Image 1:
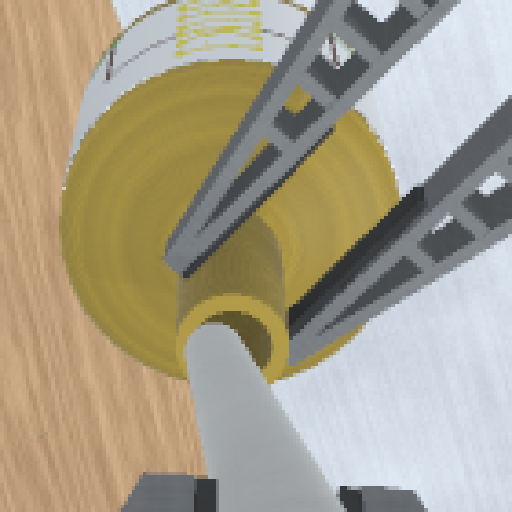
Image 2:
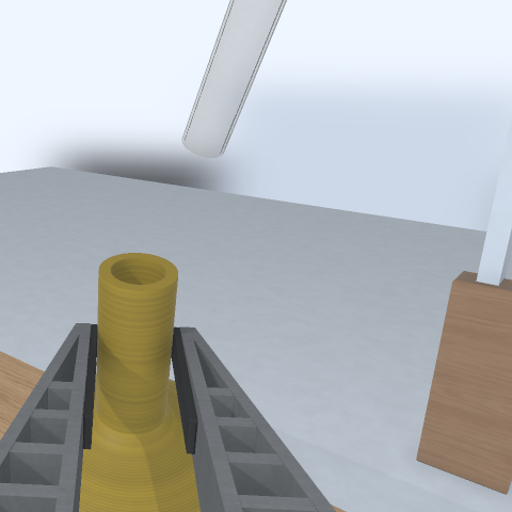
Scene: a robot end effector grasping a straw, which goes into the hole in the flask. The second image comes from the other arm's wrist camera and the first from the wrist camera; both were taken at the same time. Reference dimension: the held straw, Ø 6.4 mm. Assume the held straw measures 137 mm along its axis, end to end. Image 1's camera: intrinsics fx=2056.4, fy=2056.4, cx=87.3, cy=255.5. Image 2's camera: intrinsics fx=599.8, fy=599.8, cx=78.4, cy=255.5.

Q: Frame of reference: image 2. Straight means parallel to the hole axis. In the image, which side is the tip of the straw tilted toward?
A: Left
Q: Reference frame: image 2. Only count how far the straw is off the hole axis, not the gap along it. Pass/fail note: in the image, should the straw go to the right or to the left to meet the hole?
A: To the left
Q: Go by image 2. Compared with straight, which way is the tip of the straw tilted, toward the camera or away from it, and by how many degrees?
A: Away from the camera, 14°
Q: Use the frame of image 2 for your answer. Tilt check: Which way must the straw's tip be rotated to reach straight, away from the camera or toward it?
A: The tip must be rotated 14° toward the camera.
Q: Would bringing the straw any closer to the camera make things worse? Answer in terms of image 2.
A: Yes
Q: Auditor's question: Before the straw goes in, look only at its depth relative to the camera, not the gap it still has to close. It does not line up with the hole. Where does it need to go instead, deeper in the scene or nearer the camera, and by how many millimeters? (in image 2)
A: Deeper in the scene, 5.1 mm
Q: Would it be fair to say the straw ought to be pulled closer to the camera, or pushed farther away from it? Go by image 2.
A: pushed
